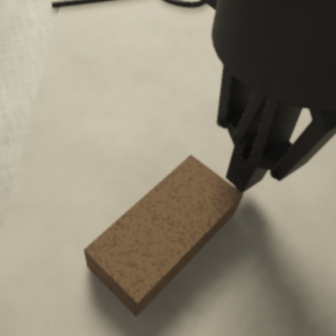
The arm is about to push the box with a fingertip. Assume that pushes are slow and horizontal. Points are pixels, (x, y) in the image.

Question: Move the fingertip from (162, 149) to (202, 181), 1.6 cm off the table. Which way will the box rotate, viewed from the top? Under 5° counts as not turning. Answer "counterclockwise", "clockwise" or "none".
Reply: clockwise
